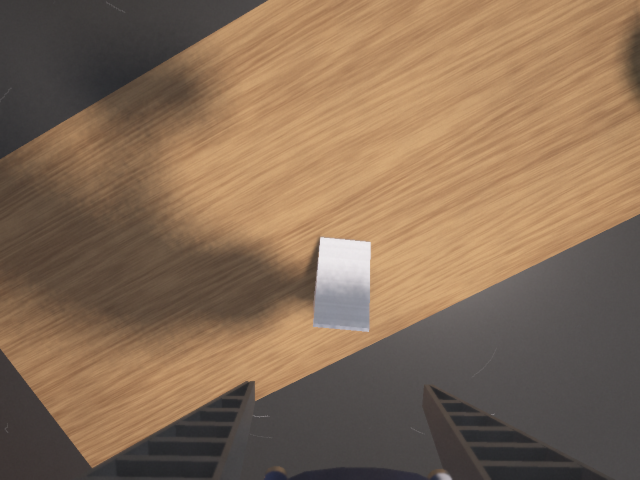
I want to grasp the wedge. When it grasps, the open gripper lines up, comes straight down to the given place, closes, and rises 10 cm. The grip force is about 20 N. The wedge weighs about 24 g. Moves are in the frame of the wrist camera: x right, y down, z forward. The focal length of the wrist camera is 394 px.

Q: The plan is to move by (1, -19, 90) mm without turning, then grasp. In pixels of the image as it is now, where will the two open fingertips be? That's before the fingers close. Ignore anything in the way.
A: (282, 300) and (385, 302)

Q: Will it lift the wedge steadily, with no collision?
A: Yes

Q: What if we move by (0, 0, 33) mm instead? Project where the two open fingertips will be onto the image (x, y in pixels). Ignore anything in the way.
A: (267, 363) and (403, 366)

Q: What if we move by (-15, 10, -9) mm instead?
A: (207, 430) and (387, 433)
